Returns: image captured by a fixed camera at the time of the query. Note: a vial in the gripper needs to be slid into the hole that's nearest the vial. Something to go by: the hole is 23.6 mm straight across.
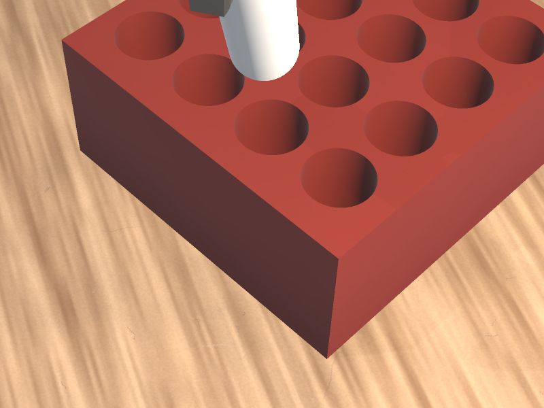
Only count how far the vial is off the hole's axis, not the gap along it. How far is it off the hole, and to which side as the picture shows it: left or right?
2.8 mm to the left

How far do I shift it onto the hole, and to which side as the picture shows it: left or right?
2.8 mm to the right

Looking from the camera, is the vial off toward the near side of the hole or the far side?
Far side

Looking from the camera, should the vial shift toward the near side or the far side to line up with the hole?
Near side

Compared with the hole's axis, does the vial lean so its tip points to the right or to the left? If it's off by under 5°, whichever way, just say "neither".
neither

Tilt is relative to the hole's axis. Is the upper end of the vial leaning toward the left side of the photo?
Yes

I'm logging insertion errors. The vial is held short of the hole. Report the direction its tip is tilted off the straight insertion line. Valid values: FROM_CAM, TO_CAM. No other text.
FROM_CAM

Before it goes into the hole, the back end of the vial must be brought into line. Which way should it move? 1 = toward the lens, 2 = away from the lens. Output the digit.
2
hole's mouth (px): [271, 126]
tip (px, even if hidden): [264, 48]
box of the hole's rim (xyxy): [234, 99, 308, 154]
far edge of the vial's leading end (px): [264, 17]
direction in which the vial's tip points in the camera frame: [0.05, 0.19, 0.98]
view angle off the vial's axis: 19°
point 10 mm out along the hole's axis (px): [272, 104]
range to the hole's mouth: 35.7 cm
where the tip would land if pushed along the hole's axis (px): [262, 124]
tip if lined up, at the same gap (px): [273, 50]
